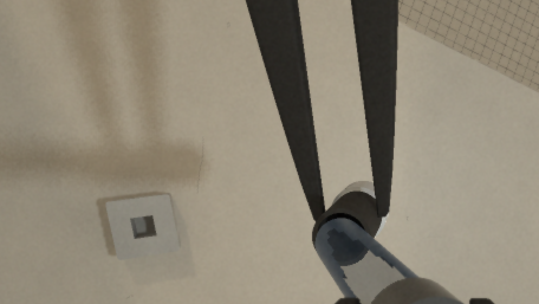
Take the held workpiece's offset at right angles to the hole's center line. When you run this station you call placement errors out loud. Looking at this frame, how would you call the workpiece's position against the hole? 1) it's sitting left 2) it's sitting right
2
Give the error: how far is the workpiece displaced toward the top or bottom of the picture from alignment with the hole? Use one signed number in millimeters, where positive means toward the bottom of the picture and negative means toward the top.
-2 mm
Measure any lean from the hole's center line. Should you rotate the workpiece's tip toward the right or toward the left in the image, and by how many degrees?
Toward the right, 20°
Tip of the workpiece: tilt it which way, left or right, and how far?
20° to the right
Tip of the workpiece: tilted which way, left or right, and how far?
20° to the left
